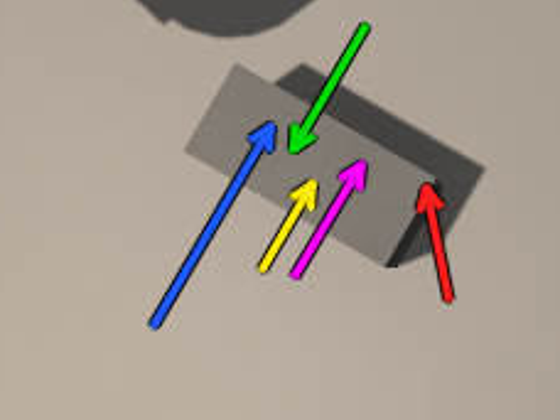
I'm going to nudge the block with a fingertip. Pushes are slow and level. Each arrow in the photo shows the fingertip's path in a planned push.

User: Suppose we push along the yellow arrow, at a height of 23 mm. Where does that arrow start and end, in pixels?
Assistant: From (262, 268) to (312, 184)

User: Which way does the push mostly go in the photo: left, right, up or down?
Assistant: up

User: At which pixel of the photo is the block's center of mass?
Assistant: (321, 171)

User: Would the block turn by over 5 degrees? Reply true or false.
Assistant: false
